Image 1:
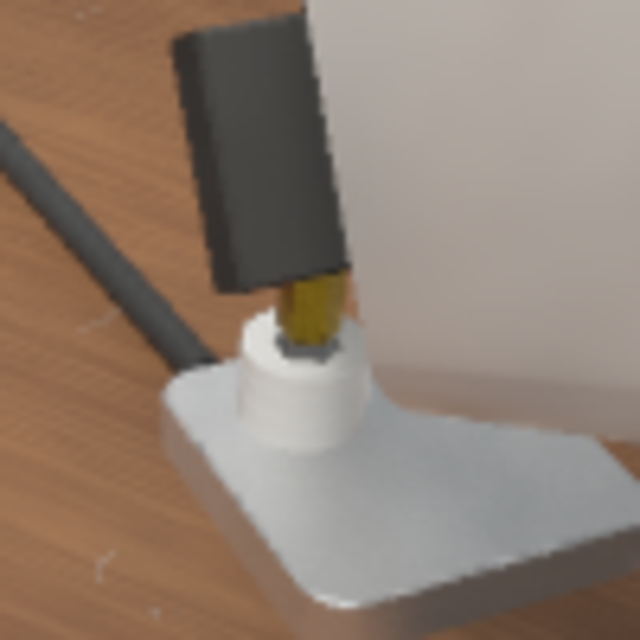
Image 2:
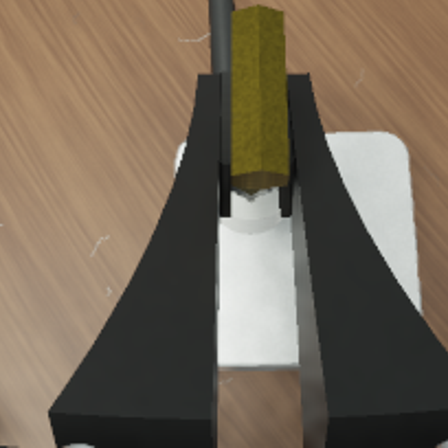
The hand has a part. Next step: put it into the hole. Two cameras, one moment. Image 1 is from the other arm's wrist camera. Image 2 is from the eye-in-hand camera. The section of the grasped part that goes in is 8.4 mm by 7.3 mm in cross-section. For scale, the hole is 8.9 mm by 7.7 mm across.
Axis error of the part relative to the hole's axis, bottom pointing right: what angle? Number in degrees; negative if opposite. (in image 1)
0

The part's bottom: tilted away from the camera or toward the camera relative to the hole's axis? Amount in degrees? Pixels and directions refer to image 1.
0 degrees
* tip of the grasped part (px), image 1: [307, 331]
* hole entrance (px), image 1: [306, 343]
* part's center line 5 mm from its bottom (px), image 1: [310, 298]
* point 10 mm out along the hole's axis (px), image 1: [312, 278]
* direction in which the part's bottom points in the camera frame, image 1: [-0.03, 0.81, 0.59]
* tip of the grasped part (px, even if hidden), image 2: [251, 176]
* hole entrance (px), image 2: [250, 179]
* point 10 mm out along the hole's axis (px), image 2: [252, 162]
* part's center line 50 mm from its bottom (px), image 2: [256, 66]
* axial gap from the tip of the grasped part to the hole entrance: 1.9 mm
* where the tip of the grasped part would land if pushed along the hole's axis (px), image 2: [250, 179]
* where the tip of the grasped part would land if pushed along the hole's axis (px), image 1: [306, 343]
